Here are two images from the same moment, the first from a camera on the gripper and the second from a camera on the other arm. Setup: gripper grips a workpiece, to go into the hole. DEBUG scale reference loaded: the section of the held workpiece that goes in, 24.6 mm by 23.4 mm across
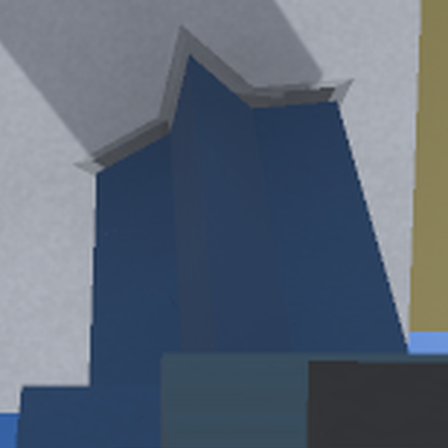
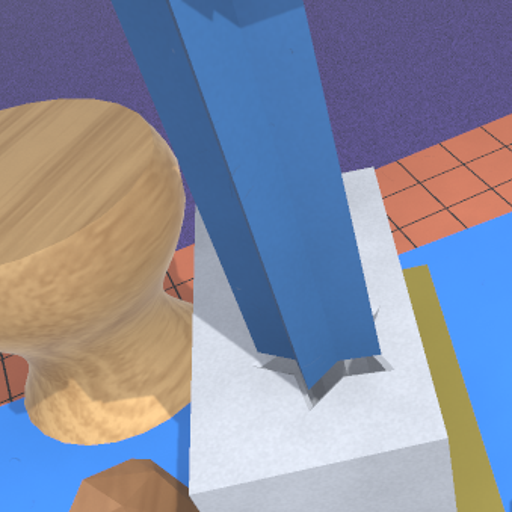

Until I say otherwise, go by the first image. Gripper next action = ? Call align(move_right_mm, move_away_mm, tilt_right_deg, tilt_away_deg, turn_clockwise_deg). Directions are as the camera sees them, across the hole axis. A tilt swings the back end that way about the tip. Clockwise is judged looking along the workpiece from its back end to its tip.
align(-0.1, 0.2, 0, 0, 0)

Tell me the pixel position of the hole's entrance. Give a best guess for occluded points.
[226, 164]

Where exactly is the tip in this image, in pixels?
[228, 171]

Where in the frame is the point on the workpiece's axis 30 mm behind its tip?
[243, 297]

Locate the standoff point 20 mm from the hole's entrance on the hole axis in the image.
[238, 242]

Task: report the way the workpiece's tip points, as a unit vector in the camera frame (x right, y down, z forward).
[0.01, -0.23, 0.97]

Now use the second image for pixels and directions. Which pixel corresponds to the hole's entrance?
[326, 349]

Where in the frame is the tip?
[323, 340]

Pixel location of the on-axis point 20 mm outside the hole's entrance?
[303, 274]

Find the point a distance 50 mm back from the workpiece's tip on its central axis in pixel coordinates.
[251, 104]

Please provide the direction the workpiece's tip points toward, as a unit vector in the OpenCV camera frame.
[0.11, 0.65, 0.75]

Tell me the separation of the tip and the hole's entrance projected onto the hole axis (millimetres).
2 mm

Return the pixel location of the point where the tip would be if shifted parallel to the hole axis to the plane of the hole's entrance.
[326, 348]

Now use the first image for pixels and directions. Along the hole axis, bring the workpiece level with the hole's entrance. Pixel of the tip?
[226, 162]
